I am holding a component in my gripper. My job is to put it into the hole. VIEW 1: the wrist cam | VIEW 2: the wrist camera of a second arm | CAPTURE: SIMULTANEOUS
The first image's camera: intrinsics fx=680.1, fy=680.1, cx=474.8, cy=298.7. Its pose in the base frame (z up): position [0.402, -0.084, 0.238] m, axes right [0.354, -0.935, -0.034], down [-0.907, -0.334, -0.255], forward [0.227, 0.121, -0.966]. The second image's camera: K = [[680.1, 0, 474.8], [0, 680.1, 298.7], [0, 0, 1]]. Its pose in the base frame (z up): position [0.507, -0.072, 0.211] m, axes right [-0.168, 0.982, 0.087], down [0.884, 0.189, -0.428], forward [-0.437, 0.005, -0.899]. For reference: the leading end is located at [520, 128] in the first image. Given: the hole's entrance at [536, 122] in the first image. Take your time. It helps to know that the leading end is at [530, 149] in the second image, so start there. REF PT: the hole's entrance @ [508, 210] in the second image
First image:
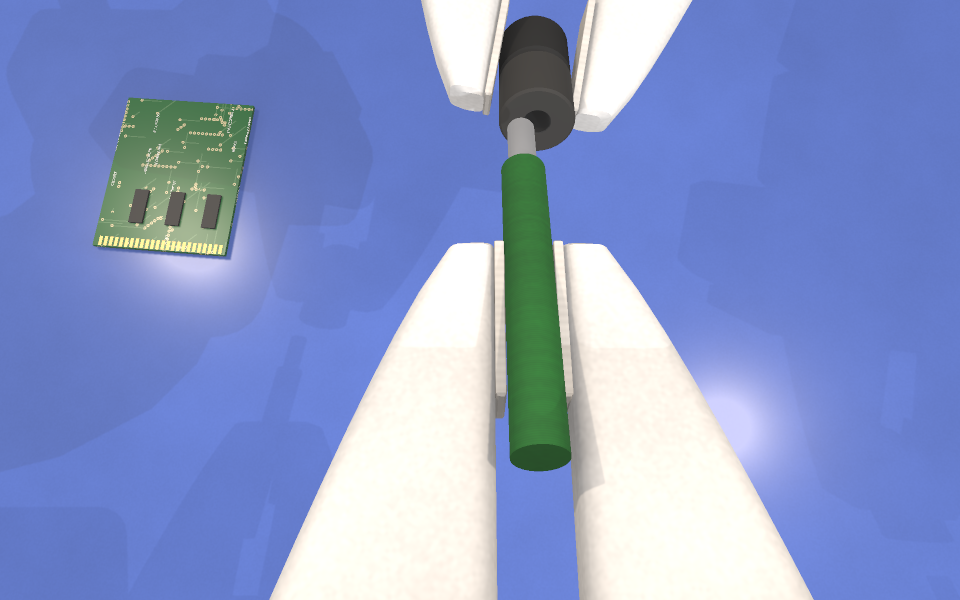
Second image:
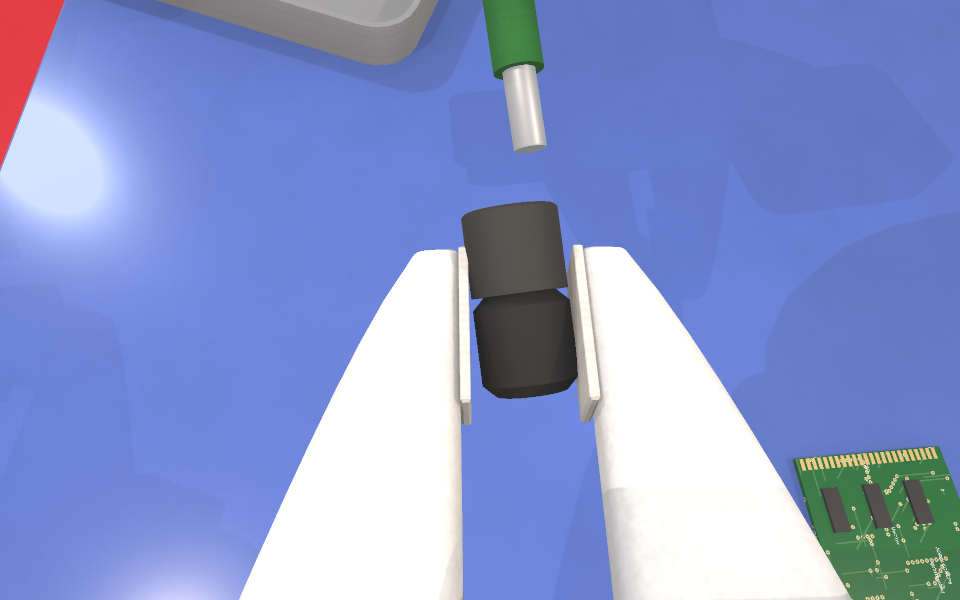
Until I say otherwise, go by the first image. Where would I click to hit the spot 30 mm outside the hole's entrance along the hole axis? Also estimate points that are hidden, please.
[543, 255]
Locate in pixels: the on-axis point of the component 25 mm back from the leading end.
[527, 245]
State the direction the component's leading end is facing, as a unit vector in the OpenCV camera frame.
[0.00, -0.78, 0.63]
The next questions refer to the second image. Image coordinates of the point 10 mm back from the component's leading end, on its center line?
[518, 70]
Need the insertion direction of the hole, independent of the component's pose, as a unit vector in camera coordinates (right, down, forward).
[0.13, 0.99, -0.01]
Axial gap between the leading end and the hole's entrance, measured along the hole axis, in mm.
7 mm
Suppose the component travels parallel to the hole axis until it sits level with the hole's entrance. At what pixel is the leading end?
[537, 202]
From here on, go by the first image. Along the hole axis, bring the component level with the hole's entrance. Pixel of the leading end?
[519, 102]
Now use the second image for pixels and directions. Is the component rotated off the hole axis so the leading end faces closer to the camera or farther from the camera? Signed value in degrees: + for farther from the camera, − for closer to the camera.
0
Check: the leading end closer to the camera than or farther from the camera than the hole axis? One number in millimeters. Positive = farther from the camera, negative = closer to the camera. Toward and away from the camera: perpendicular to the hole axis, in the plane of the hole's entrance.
-3
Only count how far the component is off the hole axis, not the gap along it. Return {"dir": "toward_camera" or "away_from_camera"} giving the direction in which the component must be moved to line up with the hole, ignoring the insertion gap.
{"dir": "away_from_camera"}
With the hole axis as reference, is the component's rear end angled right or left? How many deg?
1° left
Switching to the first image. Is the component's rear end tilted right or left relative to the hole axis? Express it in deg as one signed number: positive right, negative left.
+1
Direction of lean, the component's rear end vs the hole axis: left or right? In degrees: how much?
1° right
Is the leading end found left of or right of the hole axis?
left
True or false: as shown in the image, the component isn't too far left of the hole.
False
